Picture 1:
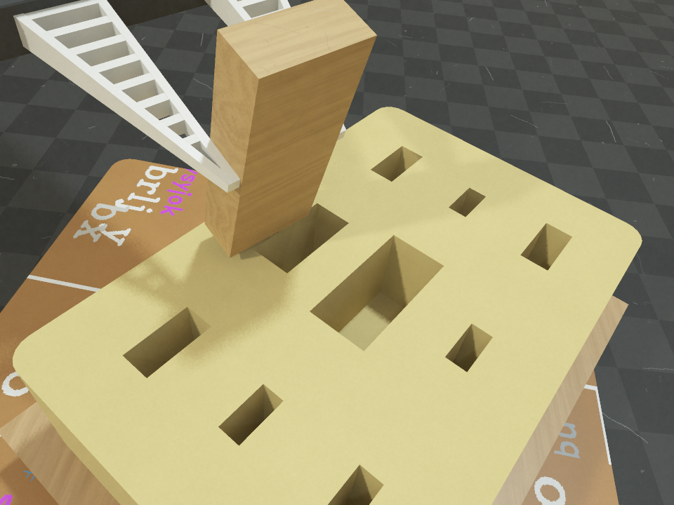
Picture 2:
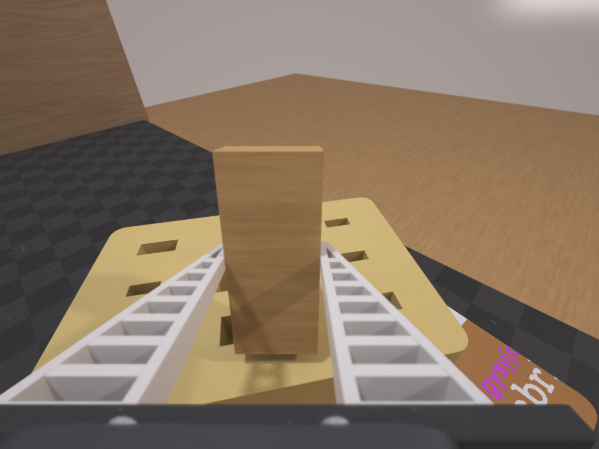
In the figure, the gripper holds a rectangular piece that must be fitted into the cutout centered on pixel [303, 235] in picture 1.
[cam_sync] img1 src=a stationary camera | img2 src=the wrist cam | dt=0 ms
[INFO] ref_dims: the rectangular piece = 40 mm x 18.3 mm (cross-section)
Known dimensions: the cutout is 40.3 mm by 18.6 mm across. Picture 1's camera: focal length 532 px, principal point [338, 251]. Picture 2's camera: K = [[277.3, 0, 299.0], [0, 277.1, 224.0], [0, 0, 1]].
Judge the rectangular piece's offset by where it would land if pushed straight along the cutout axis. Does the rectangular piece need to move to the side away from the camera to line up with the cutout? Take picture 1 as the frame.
No
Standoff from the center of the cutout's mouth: 7.0 mm
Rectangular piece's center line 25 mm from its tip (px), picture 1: [266, 185]
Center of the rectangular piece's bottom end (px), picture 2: [277, 340]
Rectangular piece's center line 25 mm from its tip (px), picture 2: [276, 299]
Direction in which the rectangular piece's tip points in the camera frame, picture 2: [0.00, 0.93, 0.37]
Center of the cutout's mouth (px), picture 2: [256, 324]
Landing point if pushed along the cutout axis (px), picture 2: [278, 347]

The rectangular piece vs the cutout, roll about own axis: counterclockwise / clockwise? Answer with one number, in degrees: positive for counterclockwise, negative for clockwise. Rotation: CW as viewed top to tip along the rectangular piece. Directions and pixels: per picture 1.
-10
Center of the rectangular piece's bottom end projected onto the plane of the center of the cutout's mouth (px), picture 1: [258, 230]
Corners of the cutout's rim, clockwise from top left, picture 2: [221, 316], [288, 305], [293, 333], [219, 346]
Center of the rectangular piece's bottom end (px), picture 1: [258, 219]

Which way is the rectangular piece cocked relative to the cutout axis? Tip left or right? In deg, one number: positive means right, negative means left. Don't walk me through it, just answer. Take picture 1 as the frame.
-8
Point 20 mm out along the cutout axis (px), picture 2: [251, 303]

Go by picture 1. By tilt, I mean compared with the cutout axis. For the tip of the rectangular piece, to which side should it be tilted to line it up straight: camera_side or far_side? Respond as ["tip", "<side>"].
["tip", "camera_side"]

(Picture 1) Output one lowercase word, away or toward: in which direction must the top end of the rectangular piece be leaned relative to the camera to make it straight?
away

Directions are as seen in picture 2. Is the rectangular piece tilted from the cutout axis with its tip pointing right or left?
Left

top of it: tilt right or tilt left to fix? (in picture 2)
left

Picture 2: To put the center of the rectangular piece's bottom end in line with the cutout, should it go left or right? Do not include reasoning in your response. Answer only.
Left

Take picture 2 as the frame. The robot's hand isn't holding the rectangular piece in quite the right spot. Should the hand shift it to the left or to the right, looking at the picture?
It should shift it to the left.

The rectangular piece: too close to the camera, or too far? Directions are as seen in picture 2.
Too close

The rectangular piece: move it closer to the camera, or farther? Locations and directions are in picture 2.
Farther

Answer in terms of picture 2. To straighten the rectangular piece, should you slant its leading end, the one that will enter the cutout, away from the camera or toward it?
away
